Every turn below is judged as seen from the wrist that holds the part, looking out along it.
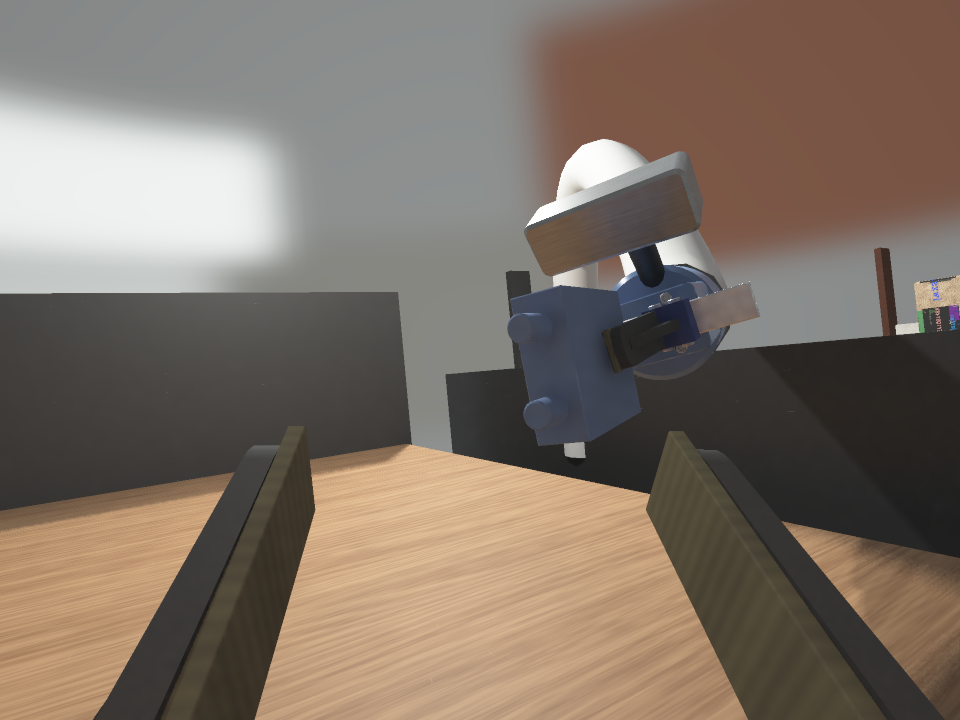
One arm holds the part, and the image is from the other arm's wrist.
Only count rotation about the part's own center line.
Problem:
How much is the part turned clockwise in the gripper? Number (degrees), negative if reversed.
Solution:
-5
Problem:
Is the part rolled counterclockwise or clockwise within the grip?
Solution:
counterclockwise
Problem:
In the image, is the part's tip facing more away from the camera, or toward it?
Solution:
toward
